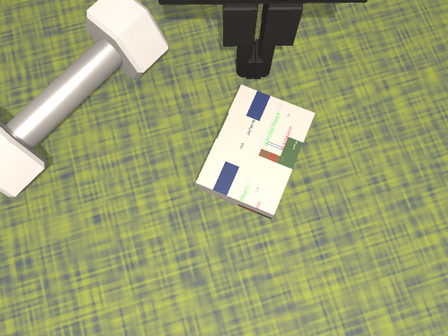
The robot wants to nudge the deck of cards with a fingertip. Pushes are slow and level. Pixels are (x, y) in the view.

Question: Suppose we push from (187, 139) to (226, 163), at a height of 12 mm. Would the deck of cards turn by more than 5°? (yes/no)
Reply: yes

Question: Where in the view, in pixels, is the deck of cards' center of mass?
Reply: (255, 151)
